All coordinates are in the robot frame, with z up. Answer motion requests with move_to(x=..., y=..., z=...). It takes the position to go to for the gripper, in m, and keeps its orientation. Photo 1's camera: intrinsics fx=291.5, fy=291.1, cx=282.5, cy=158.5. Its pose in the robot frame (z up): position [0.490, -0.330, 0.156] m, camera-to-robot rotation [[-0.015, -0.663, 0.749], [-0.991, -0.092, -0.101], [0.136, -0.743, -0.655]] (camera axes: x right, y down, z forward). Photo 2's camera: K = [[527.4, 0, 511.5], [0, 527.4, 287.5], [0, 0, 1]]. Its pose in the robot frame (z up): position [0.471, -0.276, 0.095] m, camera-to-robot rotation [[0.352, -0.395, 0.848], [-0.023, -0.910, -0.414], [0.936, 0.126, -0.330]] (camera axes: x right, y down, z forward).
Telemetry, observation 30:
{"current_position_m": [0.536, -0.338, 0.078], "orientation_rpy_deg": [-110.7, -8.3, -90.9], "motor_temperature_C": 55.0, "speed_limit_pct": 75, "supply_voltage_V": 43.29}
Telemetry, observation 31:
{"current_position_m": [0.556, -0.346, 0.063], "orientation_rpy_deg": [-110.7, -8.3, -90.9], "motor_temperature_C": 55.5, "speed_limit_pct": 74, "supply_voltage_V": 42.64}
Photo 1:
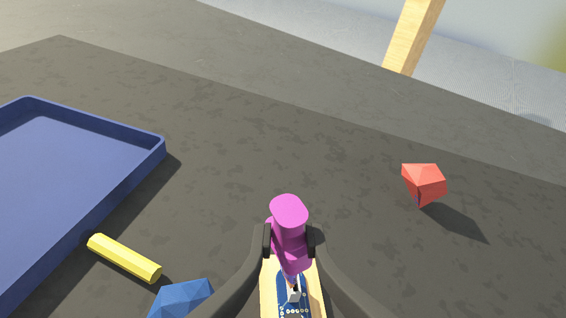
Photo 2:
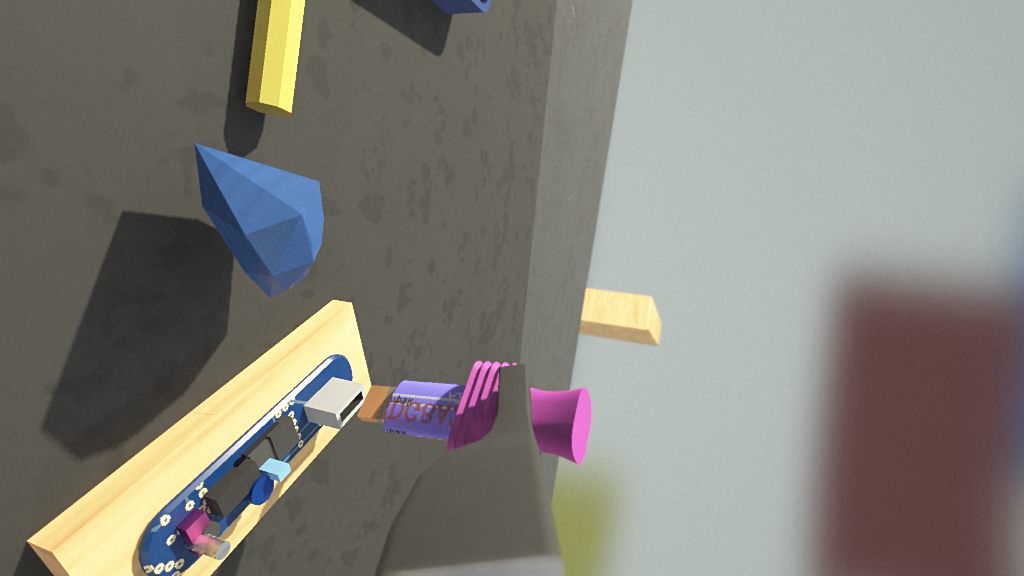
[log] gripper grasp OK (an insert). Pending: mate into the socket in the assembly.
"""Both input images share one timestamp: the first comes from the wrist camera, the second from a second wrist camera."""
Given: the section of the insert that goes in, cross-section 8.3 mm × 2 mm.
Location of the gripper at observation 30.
[0.536, -0.338, 0.078]
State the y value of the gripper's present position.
-0.346
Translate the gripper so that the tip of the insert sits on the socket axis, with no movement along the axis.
move_to(x=0.558, y=-0.350, z=0.063)
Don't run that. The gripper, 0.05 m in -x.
move_to(x=0.506, y=-0.346, z=0.063)
